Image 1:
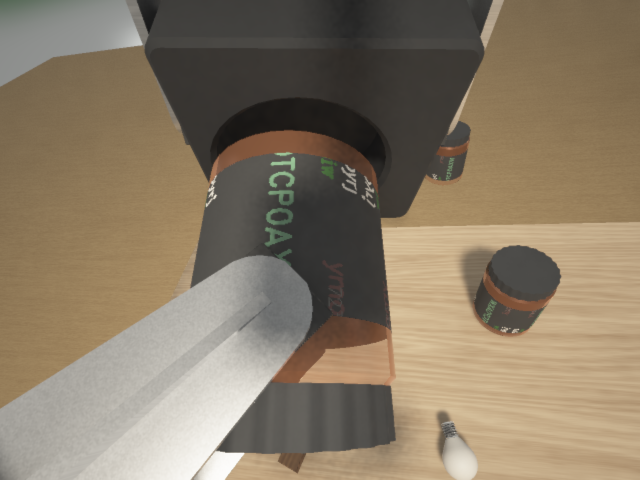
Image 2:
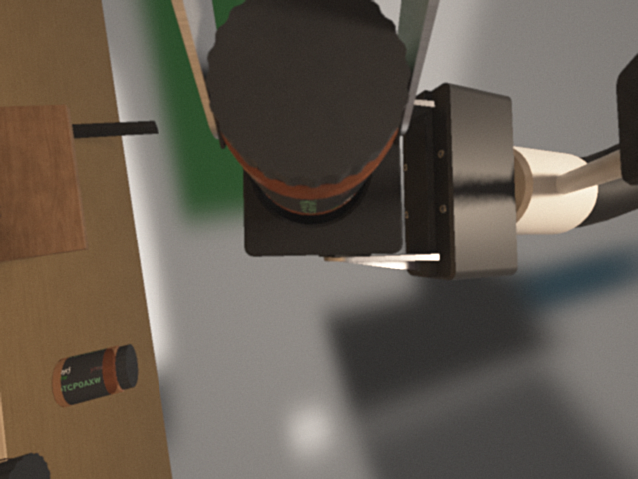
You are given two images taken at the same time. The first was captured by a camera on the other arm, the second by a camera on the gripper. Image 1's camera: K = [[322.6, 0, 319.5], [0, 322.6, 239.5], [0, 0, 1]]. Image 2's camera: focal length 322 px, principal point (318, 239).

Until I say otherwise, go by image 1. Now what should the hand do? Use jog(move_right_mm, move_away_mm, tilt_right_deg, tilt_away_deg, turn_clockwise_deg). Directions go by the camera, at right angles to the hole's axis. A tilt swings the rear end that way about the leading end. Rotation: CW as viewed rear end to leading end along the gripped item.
jog(2.4, -0.2, 0, 0, 0)
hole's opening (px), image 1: (302, 170)
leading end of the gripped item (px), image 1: (295, 186)
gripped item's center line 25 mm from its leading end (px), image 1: (293, 247)
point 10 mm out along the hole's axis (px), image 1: (301, 192)
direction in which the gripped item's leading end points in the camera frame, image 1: [0.00, -0.90, 0.44]
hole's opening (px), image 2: (310, 166)
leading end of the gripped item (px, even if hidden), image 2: (310, 158)
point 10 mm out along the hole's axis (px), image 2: (310, 161)
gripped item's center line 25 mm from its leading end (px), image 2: (310, 142)
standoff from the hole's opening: 7.0 mm
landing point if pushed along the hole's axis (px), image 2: (310, 161)
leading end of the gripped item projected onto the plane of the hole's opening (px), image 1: (296, 171)
